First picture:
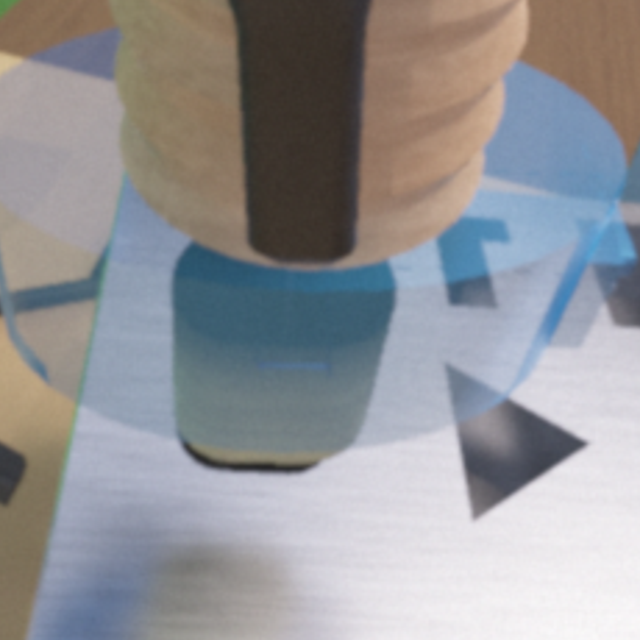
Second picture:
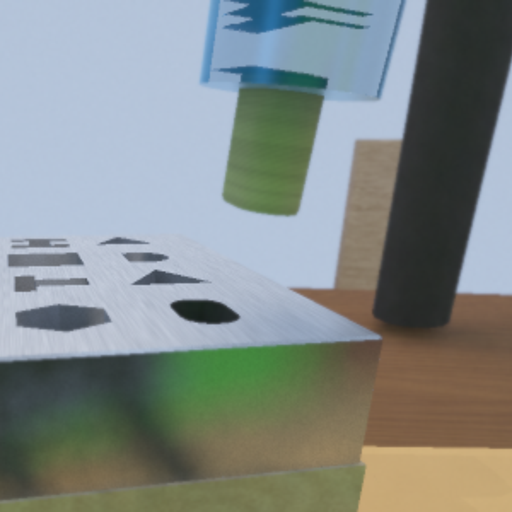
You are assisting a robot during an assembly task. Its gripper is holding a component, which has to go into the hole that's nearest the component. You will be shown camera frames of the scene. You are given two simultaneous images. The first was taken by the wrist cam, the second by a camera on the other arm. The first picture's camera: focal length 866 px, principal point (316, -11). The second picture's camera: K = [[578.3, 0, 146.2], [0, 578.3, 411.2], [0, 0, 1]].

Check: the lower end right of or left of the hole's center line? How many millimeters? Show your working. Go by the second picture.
Lower end at (258, 206), hole at (203, 310)
Gap along the axis ≈ 24.0 mm
Pushed straight in, it lands at (249, 309)
Its miss has a component of 45.5 px right
Scale that way ≈ 4.1 px/mm
Offset = 45.5 / 4.1 = 11.1 mm
Answer: Right, 11.1 mm
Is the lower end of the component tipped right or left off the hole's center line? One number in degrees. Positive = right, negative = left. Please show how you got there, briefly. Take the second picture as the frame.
Lower end at (258, 206)
30 mm back along its center line: (287, 54)
If it were straight, that would be at (271, 54)
The difference has a component of 15.4 px right
At about 4.92 px/mm, that's 15.4 / 4.92 = 3.1 mm
Its back end leans asin(3.1 / 30) = 6° that way, so its lower end points left
Answer: -6
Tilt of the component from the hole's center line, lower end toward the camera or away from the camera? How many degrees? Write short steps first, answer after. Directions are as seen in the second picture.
Lower end at (258, 206)
30 mm back along its center line: (287, 54)
If it were straight, that would be at (271, 54)
The difference has a component of 0.9 px toward the camera
At about 0.77 px/mm, that's 0.9 / 0.77 = 1.2 mm
Its back end leans asin(1.2 / 30) = 2° that way, so its lower end points away from the camera
Answer: Away, 2°
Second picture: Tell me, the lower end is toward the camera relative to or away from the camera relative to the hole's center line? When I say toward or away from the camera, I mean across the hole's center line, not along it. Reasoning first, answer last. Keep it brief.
The second picture: lower end at (258, 206), hole at (203, 310)
The first picture: lower end at (270, 405), hole at (256, 424)
Let g be the gap along the axis, d the offset away from the second picture's camera, and s the offset to the right in the second picture
s ≈ 11.1 mm
In the second picture it looks 23.9 mm out along the axis: 0.97 g + 0.25 d - 0.01 s = 23.9
In the first picture it looks 1.2 mm across the axis (right is positive): 0.99 d - 0.16 s = 1.2
Solving: g = 24.0 mm, d = 3.0 mm
Answer: Away
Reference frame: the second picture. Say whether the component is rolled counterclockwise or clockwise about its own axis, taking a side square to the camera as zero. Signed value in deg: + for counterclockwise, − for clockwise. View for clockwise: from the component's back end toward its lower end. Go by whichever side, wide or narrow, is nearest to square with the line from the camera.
23
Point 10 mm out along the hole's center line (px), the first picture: (264, 385)
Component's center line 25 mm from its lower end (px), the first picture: (284, 288)
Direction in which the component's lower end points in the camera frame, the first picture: [-0.09, 0.79, 0.61]
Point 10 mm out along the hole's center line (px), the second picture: (206, 269)
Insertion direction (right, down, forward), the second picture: [-0.01, 0.91, 0.42]
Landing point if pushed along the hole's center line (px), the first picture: (247, 504)
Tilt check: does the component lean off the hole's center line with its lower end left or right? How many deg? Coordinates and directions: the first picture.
Right, 3°
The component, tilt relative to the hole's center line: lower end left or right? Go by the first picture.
Right
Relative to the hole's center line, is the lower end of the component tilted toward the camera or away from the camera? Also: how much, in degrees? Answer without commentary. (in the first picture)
Away, 6°
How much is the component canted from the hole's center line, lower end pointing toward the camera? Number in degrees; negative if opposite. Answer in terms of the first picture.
-6
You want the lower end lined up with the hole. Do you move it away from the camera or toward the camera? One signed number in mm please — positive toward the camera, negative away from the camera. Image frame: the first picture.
-11.4
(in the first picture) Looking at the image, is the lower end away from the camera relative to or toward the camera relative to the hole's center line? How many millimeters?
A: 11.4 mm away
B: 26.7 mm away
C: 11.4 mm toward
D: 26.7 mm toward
C
